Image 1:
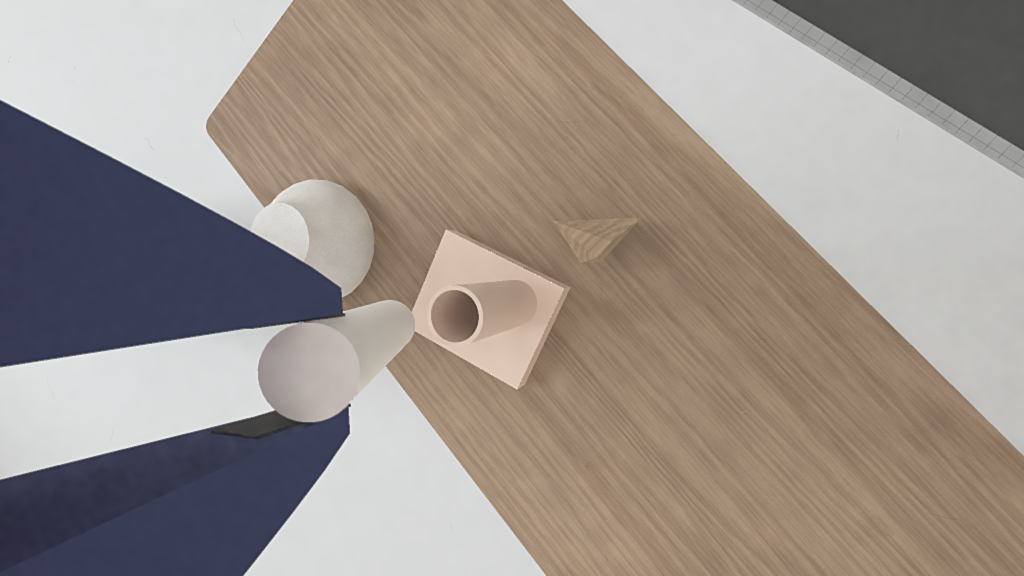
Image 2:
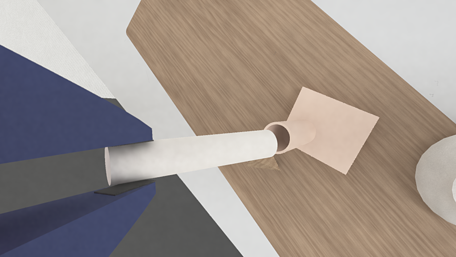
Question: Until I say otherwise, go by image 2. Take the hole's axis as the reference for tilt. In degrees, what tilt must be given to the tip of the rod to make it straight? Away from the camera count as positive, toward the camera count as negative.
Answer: +23.0°

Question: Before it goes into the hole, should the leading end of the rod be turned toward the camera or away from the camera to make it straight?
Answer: away

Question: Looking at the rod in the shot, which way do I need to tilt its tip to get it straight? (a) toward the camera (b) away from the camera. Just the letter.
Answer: b

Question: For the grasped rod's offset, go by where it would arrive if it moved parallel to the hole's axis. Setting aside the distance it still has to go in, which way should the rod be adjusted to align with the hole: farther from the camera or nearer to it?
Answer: Farther

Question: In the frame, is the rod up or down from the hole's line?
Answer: It's down from the line in the frame.

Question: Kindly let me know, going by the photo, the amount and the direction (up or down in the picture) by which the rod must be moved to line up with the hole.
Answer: Up, 2 mm

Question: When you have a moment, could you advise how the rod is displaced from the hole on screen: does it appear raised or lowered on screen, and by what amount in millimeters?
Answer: Lowered, 2 mm
